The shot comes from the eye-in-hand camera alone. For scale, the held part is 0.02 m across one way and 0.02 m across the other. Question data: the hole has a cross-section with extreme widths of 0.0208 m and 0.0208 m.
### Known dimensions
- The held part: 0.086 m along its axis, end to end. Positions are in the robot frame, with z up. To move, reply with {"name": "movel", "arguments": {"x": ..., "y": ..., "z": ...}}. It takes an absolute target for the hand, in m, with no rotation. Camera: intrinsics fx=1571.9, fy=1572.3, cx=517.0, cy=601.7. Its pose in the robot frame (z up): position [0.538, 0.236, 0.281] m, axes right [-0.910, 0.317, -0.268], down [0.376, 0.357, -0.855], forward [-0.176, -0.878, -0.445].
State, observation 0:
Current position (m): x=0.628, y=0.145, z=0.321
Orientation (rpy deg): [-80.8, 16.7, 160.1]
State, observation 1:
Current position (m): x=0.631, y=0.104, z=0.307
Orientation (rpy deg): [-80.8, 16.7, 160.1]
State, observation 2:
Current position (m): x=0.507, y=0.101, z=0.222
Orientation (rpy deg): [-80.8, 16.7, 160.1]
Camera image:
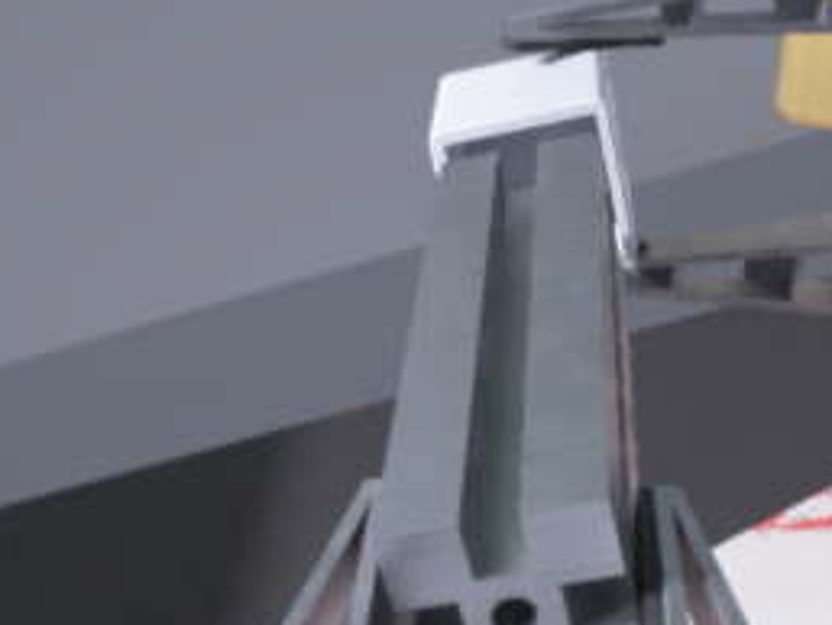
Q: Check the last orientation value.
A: [-80.8, 16.7, 160.1]
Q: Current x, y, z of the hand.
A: x=0.507, y=0.101, z=0.222
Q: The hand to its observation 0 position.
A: {"name": "movel", "arguments": {"x": 0.628, "y": 0.145, "z": 0.321}}
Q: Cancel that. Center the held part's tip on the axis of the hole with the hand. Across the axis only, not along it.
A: {"name": "movel", "arguments": {"x": 0.507, "y": 0.100, "z": 0.220}}
